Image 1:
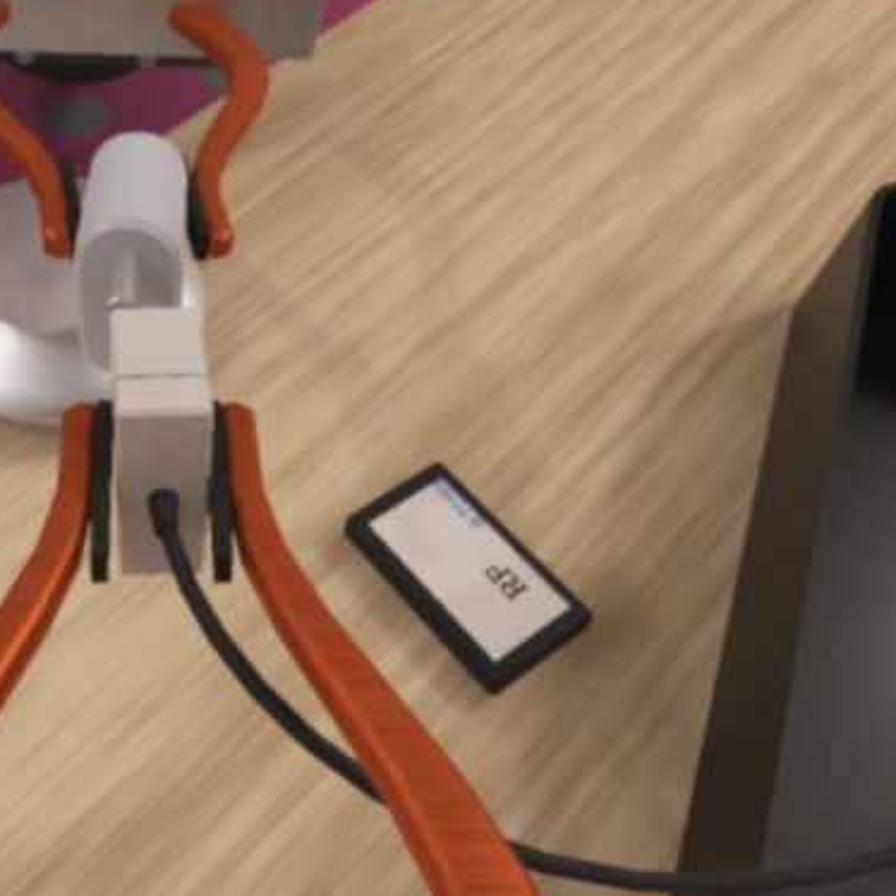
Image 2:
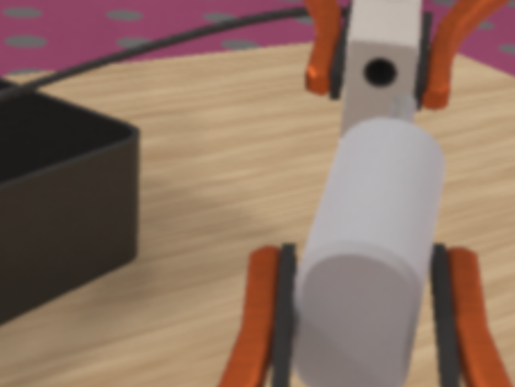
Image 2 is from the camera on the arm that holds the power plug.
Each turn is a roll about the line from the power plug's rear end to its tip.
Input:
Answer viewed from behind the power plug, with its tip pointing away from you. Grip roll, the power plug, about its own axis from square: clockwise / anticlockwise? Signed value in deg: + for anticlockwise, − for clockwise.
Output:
-5.2

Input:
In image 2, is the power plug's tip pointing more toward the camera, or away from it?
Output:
Away

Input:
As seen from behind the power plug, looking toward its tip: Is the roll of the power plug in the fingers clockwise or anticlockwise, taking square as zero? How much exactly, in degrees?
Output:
5.2° clockwise

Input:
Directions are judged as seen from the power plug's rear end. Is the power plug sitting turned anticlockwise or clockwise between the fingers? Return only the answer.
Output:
Clockwise
